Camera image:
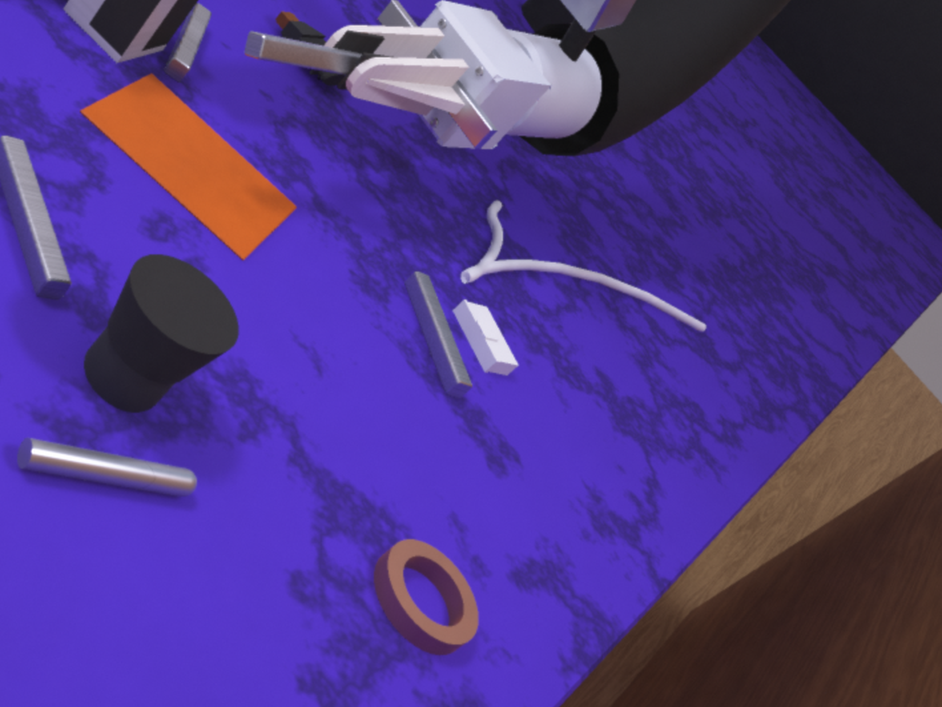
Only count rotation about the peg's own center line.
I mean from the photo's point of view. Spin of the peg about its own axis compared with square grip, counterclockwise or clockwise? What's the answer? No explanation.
counterclockwise
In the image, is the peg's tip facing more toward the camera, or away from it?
toward
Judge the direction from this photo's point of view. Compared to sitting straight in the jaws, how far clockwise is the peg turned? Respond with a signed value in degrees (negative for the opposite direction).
-31
